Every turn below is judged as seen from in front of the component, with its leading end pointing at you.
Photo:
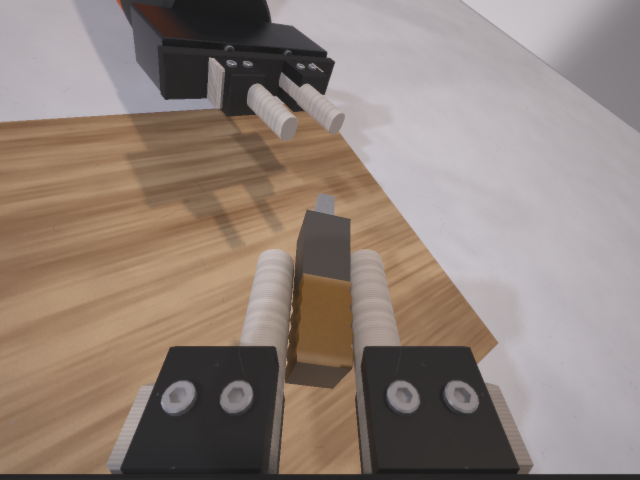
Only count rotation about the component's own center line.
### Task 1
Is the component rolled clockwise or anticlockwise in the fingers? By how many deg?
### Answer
15° anticlockwise
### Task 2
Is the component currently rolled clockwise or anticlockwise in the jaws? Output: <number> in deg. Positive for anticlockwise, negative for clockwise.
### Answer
15
